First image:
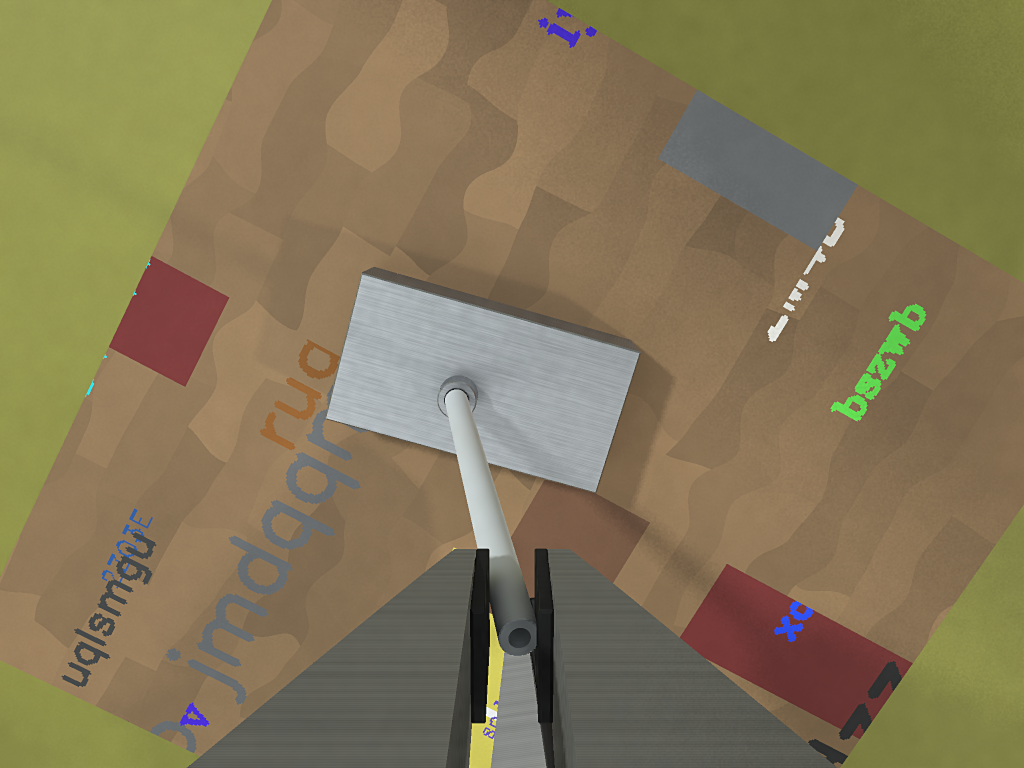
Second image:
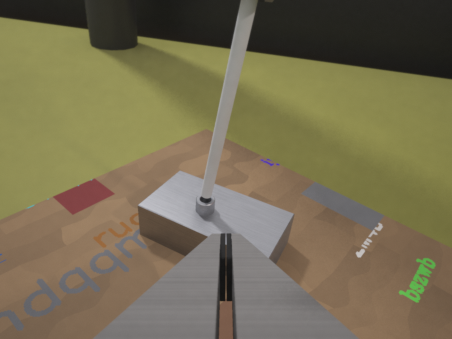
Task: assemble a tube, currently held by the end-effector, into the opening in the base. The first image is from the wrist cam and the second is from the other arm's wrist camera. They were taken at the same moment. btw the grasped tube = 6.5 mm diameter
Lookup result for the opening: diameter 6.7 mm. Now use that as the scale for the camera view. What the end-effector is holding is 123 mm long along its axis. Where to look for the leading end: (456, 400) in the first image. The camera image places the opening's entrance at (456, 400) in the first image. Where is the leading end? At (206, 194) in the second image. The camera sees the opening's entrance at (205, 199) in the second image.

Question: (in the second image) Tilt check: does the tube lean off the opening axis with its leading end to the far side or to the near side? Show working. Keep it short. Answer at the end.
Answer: If it were straight, the tube would be seen about 52° from end-on
It's seen about 46° from end-on
Its tail end leans 52 - 46 = 6° to the near side, so its leading end points to the far side
So: far side
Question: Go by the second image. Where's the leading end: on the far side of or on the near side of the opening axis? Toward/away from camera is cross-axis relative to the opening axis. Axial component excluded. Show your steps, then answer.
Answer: The second image: leading end at (206, 194), opening at (205, 199)
The first image: leading end at (456, 400), opening at (456, 400)
Let g be the gap along the axis, d the offset away from the second image's camera, and s the offset to the right in the second image
s ≈ 0.2 mm
In the second image it looks 2.7 mm out along the axis: 0.78 g + 0.63 d = 2.7
In the first image it looks 0.0 mm out along the axis: 0.22 g - 0.86 d - 0.46 s = 0.0
Solving: g = 2.9 mm, d = 0.6 mm
So: far side
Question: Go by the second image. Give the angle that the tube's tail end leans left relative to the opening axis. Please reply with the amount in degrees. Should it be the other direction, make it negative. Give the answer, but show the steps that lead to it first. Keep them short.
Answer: Leading end at (206, 194)
50 mm back along its center line: (222, 123)
If it were straight, that would be at (210, 116)
The difference has a component of 11.5 px right
At about 2.0 px/mm, that's 11.5 / 2.0 = 5.8 mm
Its tail end leans asin(5.8 / 50) = 7° that way, so its leading end points left
So: -7
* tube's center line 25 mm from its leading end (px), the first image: (463, 429)
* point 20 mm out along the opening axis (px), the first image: (452, 416)
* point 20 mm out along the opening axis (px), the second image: (207, 170)
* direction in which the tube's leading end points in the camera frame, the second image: [-0.19, 0.75, 0.63]
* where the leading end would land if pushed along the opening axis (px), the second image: (205, 198)
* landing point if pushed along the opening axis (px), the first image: (456, 398)
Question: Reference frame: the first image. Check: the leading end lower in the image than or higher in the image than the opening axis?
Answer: higher
